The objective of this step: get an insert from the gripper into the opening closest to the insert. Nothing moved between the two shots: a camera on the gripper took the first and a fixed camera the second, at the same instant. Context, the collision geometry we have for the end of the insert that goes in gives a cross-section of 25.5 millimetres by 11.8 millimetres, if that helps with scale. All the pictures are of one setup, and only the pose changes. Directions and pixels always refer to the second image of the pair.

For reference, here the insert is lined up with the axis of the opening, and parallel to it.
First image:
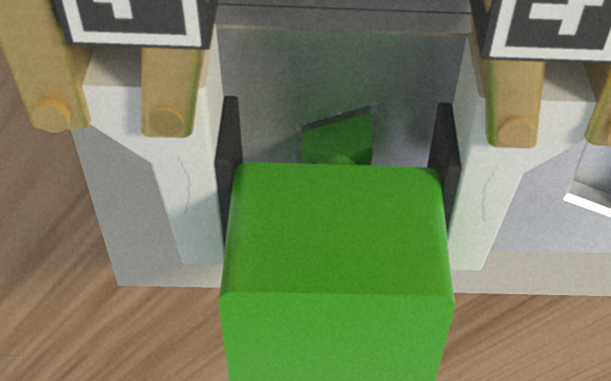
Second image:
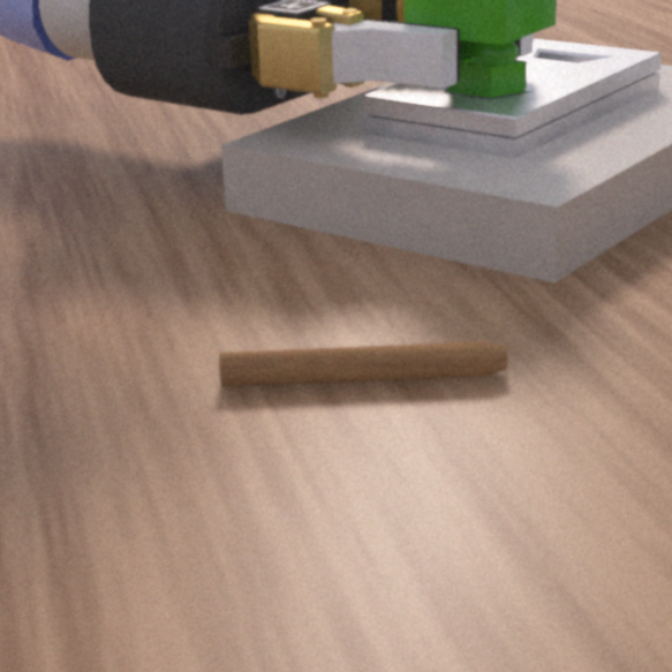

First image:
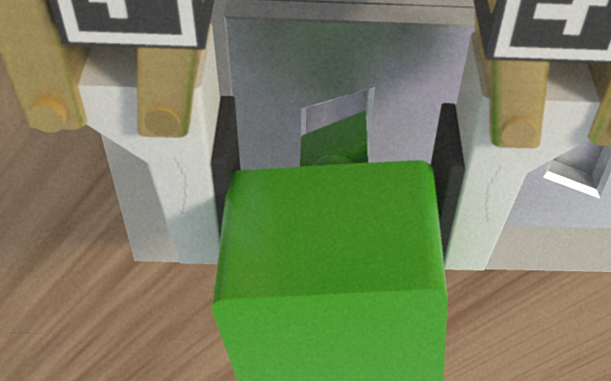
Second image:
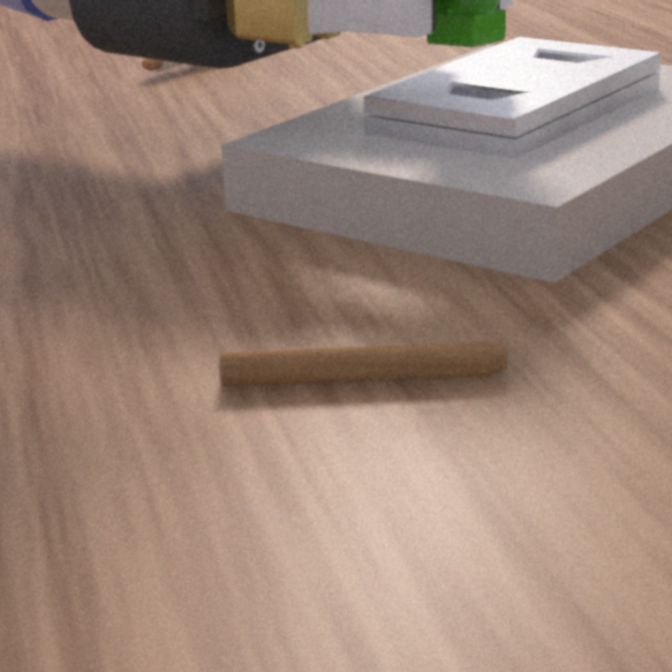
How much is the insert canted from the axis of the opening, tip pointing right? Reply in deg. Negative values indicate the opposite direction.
0
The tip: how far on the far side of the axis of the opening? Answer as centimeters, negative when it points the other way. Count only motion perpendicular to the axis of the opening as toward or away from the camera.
0.43
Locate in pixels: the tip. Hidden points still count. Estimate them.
[458, 42]
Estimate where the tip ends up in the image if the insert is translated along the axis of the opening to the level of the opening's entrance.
[458, 88]

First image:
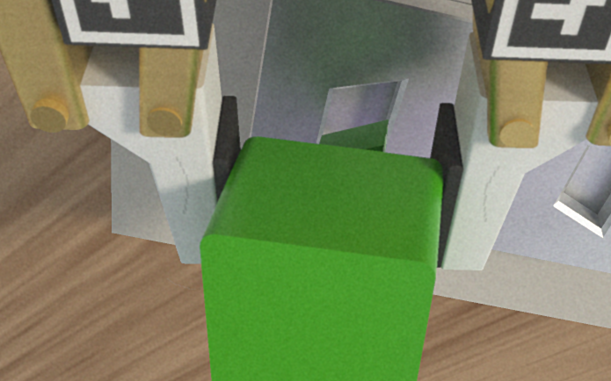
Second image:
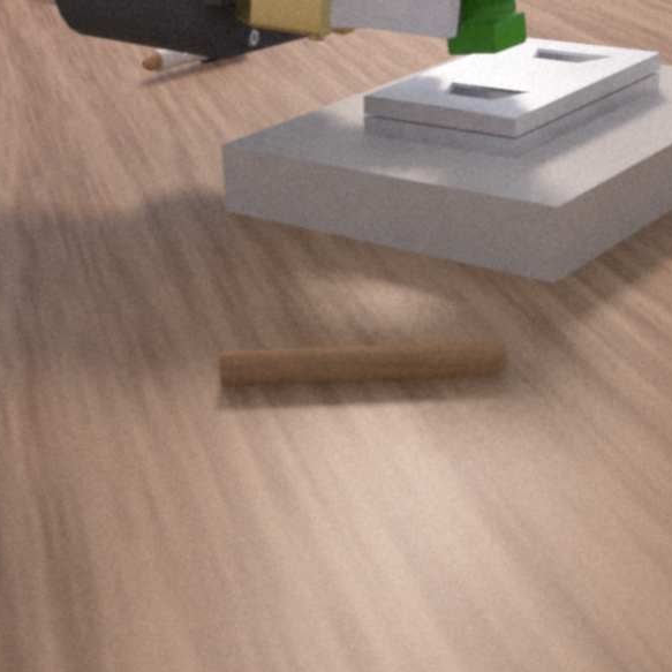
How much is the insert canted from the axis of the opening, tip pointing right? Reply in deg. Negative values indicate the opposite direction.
6
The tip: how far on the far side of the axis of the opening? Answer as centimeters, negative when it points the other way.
0.00
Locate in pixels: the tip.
[480, 49]
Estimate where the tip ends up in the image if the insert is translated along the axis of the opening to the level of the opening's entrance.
[479, 91]

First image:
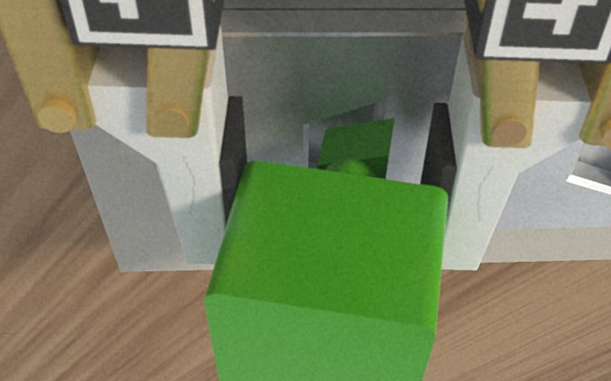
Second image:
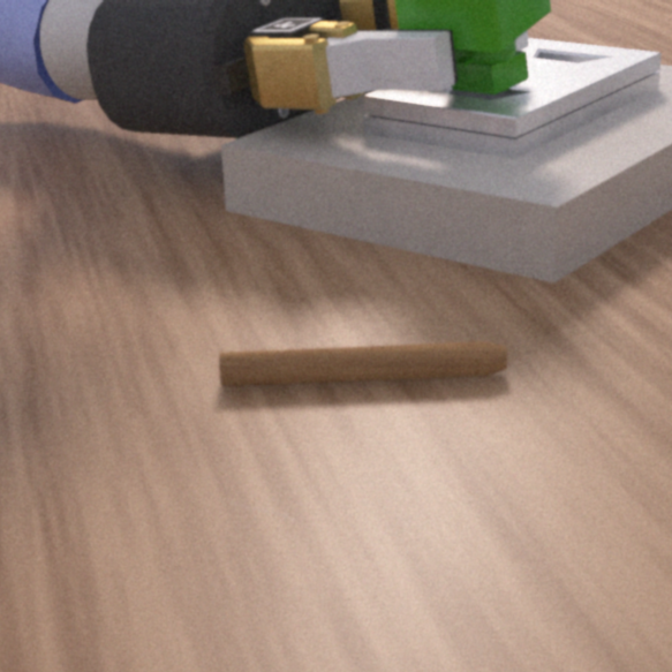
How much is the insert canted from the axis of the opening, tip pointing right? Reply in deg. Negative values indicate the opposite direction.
7
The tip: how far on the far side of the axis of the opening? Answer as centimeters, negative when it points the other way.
0.25
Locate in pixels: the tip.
[483, 84]
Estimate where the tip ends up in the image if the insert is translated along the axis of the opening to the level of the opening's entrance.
[483, 89]

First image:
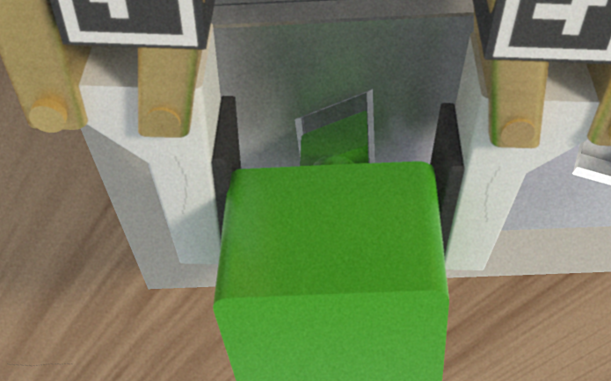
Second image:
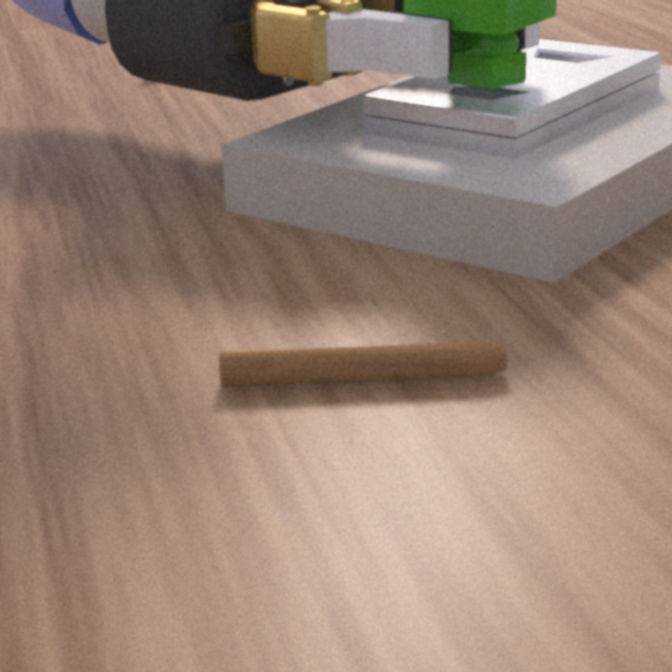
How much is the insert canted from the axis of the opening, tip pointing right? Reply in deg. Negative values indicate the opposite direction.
0
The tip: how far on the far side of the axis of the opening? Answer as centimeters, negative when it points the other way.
0.00
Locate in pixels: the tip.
[479, 82]
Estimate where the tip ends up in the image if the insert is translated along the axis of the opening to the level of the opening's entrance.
[479, 91]
